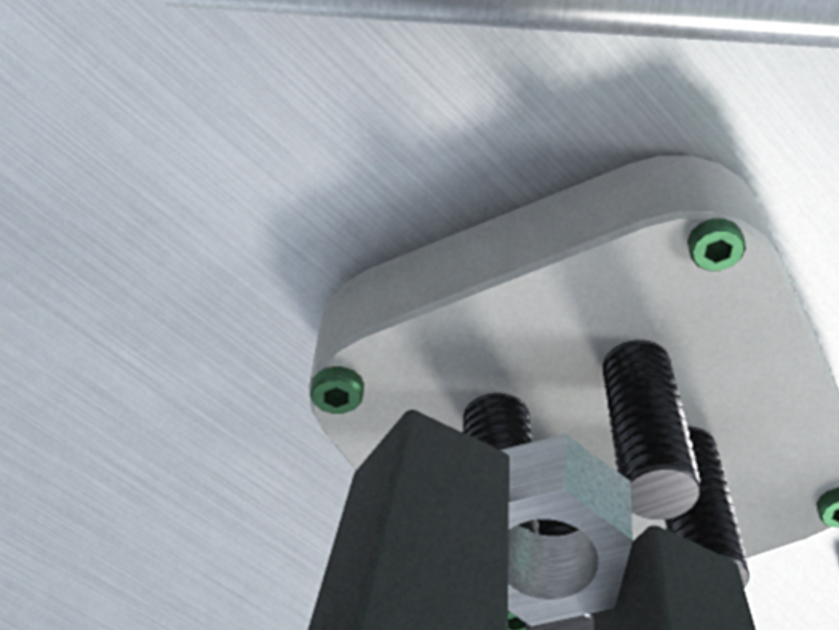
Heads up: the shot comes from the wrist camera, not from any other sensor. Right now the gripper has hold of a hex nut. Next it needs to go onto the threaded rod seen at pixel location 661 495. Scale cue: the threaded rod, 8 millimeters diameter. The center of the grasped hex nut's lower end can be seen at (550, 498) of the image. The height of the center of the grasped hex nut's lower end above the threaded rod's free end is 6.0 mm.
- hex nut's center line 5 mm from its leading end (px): (547, 542)
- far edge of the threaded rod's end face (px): (664, 520)
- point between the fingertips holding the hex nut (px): (551, 522)
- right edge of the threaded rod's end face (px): (700, 490)
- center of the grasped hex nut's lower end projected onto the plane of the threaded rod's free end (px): (545, 443)
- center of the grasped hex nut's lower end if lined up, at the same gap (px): (672, 550)
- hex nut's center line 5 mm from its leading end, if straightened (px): (555, 549)
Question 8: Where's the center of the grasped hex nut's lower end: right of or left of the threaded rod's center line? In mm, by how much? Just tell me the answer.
10 mm left
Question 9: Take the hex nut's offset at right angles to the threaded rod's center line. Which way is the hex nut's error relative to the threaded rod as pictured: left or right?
Left
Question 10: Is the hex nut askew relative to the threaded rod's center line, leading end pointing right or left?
right
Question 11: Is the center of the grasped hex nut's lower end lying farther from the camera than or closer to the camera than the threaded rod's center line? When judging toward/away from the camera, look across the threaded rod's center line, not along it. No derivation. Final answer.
closer
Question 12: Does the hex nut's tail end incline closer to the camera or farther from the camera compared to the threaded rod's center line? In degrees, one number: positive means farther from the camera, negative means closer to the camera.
-10
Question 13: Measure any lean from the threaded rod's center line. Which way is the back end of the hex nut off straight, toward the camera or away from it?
Toward the camera, by 10°.
